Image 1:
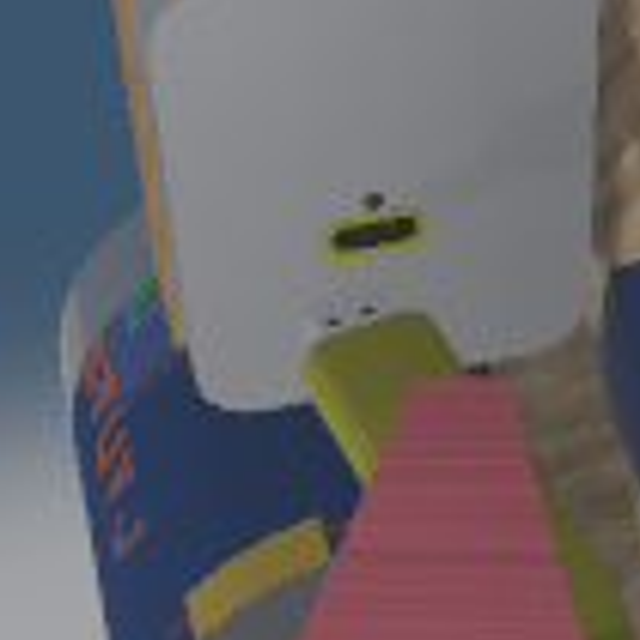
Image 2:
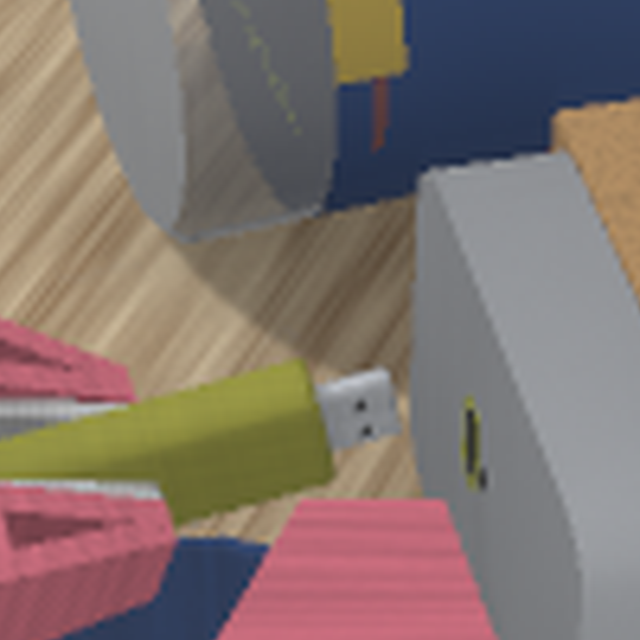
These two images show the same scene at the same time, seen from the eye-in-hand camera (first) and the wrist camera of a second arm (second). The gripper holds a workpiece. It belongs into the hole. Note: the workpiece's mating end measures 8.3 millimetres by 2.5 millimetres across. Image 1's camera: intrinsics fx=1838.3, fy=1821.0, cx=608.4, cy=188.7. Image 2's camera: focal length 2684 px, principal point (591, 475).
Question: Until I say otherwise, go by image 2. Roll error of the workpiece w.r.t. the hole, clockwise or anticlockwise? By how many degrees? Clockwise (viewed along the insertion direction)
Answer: Clockwise, 1°
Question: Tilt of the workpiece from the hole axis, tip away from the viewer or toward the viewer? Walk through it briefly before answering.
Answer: If it were straight, the workpiece would be seen about 79° from end-on
It's seen about 87° from end-on
Its rear end leans 87 - 79 = 8° away from the viewer, so its tip points toward the viewer
So: Toward
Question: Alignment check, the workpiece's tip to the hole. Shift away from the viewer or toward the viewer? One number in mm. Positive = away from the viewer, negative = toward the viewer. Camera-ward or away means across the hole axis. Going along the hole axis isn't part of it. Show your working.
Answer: Image 2: tip at (394, 399), hole at (471, 444)
Image 1: tip at (338, 305), hole at (375, 234)
Let g be the gap along the axis, d the offset away from image 2's camera, and s the offset downward in image 2
s ≈ -5.4 mm
In image 2 it looks 6.2 mm out along the axis: 0.98 g + 0.21 d = 6.2
In image 1 it looks -5.9 mm across the axis (right is positive): 0.56 d + 0.83 s = -5.9
Solving: g = 6.9 mm, d = -2.5 mm
So: 2.5
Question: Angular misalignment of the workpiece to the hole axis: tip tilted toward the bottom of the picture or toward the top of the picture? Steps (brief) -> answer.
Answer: Tip at (394, 399)
20 mm back along its center line: (184, 457)
If it were straight, that would be at (180, 436)
The difference has a component of 21.6 px toward the bottom of the picture
At about 10.99 px/mm, that's 21.6 / 10.99 = 2.0 mm
Its rear end leans asin(2.0 / 20) = 6° that way, so its tip points toward the top of the picture
So: Up
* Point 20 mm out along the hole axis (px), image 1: (427, 363)
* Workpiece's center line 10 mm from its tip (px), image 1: (379, 369)
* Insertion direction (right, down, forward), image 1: [-0.33, -0.59, 0.74]
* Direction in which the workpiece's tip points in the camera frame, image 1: [-0.49, -0.56, 0.67]
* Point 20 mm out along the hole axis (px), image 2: (262, 481)
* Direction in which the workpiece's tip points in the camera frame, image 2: [0.96, -0.27, 0.12]
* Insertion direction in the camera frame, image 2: [0.95, -0.17, 0.26]
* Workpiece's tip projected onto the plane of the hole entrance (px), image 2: (467, 387)
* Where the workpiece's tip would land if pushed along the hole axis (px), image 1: (322, 261)
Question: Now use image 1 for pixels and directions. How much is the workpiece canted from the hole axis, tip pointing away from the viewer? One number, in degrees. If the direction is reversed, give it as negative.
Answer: -3
